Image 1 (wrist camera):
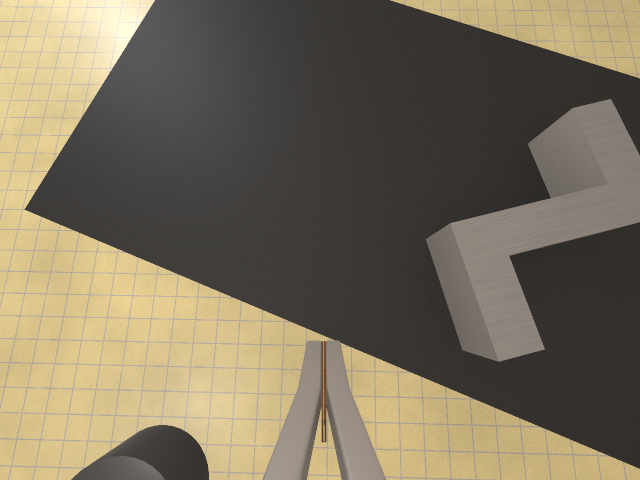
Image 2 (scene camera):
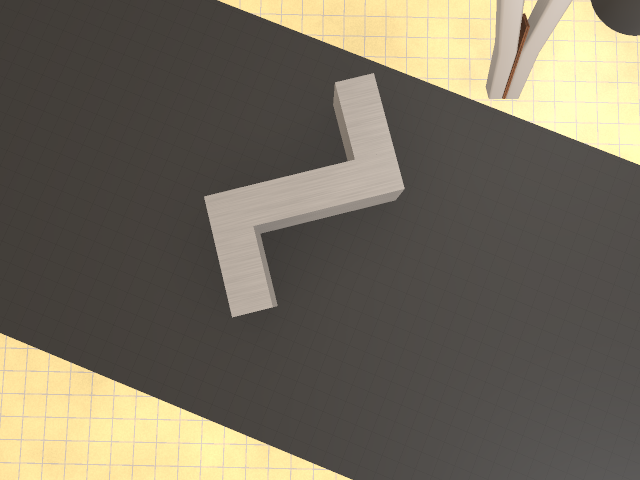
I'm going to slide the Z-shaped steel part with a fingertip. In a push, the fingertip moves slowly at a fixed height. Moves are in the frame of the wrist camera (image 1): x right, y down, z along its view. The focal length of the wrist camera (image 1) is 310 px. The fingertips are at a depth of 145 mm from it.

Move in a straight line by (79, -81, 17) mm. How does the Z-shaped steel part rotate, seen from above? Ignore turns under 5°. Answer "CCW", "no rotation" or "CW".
CW

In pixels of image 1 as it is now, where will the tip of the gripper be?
(475, 182)
